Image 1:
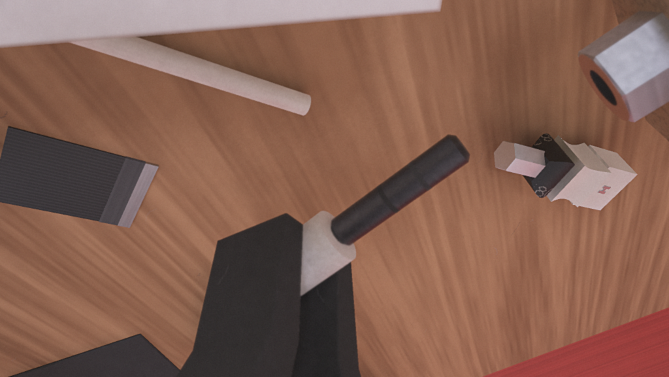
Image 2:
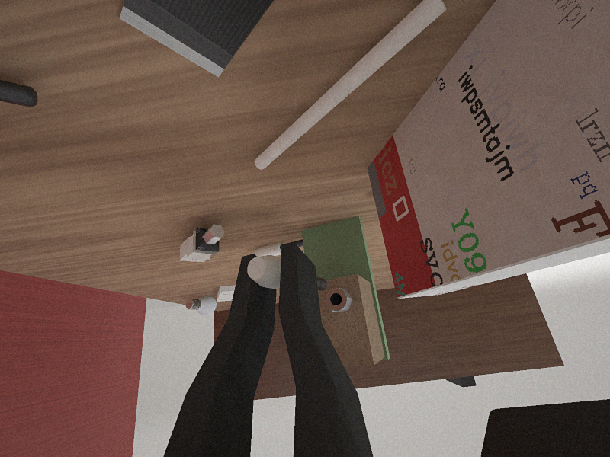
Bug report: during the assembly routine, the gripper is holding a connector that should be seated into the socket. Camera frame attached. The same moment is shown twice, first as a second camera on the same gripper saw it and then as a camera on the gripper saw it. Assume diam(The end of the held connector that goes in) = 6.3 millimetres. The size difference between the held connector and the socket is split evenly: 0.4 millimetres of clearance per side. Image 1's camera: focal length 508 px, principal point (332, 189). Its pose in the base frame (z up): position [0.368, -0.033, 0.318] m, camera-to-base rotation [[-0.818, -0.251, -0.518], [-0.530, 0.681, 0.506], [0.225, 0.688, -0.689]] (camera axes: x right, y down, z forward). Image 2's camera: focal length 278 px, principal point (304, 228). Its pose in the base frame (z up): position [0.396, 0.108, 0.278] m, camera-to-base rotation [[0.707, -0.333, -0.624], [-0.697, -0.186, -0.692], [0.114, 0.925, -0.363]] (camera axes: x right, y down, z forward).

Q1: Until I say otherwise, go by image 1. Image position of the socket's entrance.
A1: (603, 87)
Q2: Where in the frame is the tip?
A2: (462, 145)
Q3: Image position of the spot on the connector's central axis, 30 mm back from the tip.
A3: (337, 234)
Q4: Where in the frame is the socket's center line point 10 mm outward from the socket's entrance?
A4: (547, 123)
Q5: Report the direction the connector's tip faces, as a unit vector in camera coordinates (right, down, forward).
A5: [0.76, -0.57, -0.30]
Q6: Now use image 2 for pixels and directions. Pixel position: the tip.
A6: (322, 284)
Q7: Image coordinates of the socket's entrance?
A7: (335, 299)
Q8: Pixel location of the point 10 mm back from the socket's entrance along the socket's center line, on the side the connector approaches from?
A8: (330, 297)
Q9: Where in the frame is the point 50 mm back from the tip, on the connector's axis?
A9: (270, 271)
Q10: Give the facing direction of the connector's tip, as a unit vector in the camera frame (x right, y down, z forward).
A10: [0.43, 0.27, 0.86]
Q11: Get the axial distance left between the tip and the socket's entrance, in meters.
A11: 0.0236 m
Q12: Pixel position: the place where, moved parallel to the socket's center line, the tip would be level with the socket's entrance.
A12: (336, 289)
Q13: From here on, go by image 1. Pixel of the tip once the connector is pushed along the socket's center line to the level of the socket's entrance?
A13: (582, 65)
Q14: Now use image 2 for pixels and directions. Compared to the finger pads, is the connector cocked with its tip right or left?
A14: right
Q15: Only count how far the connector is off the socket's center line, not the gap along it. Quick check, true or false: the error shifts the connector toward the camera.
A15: False
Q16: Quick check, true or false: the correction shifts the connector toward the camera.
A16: True
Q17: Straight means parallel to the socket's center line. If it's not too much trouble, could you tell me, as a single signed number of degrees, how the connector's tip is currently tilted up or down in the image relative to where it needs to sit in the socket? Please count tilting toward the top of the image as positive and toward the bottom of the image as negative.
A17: +2°
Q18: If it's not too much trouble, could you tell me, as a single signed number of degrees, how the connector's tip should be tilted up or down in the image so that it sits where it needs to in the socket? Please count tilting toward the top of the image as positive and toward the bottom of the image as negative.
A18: -2°
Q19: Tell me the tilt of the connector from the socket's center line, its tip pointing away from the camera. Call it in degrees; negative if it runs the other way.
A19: -2
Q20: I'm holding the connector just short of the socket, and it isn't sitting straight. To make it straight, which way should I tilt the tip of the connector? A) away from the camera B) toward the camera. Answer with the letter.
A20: A
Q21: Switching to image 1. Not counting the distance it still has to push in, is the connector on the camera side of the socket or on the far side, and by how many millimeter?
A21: On the far side, 3.0 mm.
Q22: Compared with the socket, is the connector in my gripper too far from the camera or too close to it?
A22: It's too far from the camera.
